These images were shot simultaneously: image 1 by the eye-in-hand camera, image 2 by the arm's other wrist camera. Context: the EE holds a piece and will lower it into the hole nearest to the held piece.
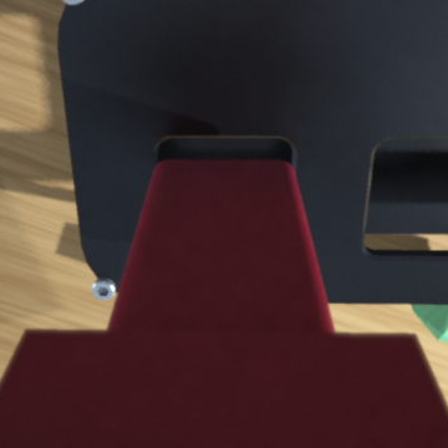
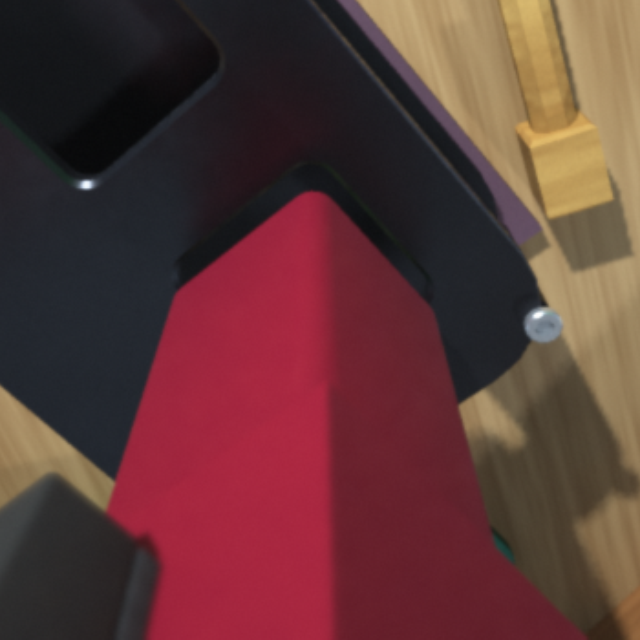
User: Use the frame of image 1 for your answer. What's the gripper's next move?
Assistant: It's lined up and straight, so slide it straight in.
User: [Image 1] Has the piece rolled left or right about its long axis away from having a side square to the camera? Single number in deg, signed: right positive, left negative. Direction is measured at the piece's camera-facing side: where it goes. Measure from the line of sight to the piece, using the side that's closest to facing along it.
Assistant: -1
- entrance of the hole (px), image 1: [224, 200]
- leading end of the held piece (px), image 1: [223, 221]
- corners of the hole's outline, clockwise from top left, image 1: [155, 139], [294, 139], [287, 256], [161, 256]
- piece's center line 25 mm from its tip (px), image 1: [222, 282]
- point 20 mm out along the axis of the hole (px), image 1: [223, 241]
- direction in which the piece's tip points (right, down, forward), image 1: [0.02, -0.39, 0.92]
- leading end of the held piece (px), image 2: [304, 312]
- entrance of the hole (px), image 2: [302, 284]
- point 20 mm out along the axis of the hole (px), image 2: [301, 344]
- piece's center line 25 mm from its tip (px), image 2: [302, 402]
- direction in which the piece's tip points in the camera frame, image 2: [0.02, -0.39, 0.92]
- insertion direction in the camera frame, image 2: [0.02, -0.39, 0.92]
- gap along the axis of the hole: 10.4 mm
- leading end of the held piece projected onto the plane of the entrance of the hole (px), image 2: [304, 283]
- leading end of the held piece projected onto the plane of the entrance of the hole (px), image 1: [224, 202]
